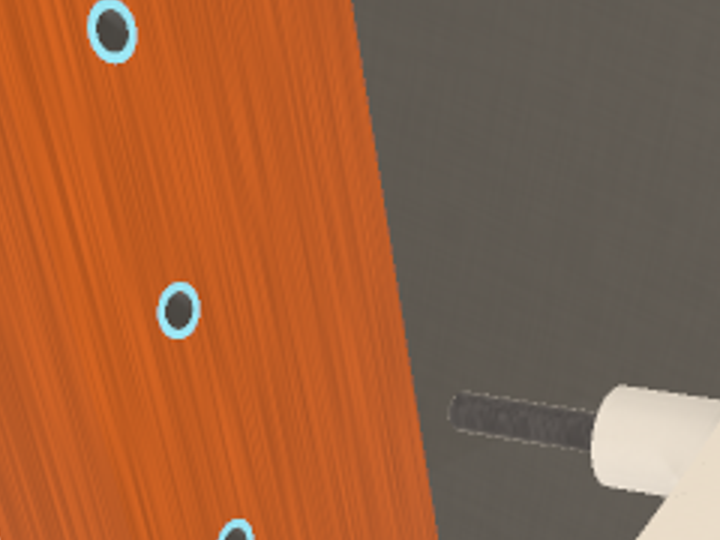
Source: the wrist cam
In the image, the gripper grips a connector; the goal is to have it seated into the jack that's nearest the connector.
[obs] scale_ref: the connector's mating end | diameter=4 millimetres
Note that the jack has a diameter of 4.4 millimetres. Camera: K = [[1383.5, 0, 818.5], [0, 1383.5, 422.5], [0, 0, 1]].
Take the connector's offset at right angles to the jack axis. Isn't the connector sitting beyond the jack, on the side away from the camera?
No
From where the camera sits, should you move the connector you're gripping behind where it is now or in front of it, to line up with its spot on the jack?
Behind
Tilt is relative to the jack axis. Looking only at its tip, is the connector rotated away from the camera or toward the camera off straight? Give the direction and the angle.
Away from the camera, 2°
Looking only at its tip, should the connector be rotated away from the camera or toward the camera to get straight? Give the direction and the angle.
Toward the camera, 2°
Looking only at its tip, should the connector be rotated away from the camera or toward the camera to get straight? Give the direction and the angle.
Toward the camera, 2°
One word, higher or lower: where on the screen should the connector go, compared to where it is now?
higher
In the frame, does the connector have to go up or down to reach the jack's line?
It has to go up in the frame.
